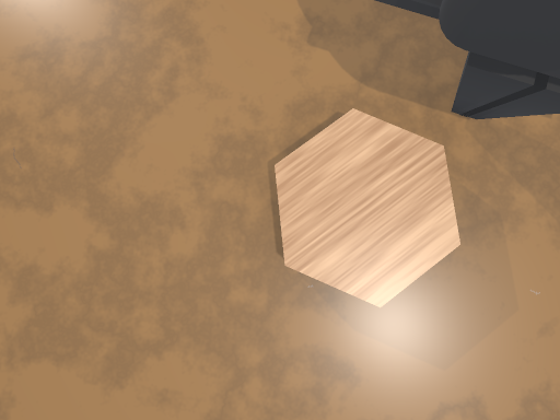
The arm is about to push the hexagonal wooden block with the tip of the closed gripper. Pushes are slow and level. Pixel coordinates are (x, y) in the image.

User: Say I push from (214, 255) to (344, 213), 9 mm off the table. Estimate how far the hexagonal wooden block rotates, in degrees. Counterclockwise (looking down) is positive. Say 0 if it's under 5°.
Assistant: 0
